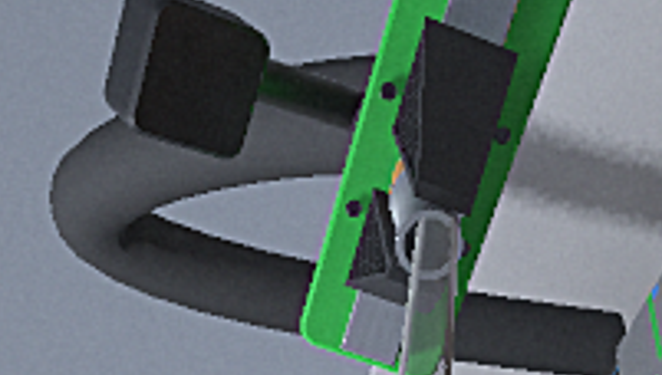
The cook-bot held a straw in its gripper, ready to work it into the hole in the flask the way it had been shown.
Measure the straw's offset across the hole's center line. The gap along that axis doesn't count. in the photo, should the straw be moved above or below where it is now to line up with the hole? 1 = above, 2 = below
2

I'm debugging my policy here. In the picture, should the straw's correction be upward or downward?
Downward

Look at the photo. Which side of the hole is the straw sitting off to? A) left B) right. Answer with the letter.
B

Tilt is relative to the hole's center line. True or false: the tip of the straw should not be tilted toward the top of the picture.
True

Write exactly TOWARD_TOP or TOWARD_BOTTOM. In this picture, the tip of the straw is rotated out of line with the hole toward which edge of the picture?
TOWARD_TOP

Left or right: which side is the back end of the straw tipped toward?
Left

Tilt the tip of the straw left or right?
Left

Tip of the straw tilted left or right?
Right
